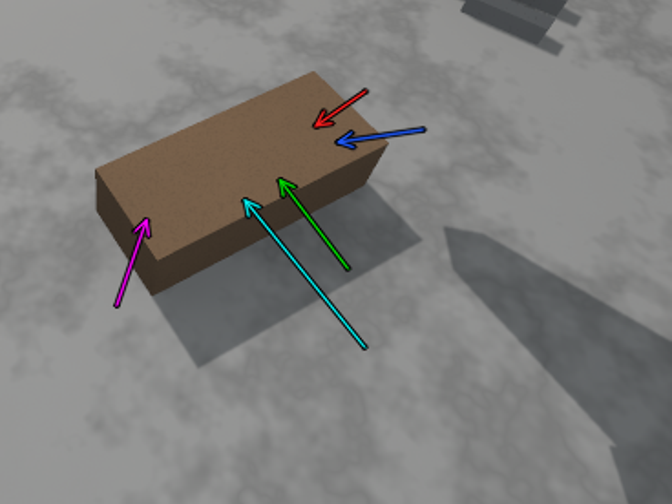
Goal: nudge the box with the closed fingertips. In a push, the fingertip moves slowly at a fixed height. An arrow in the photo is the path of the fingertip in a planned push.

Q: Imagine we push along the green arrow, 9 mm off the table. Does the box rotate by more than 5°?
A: Yes.
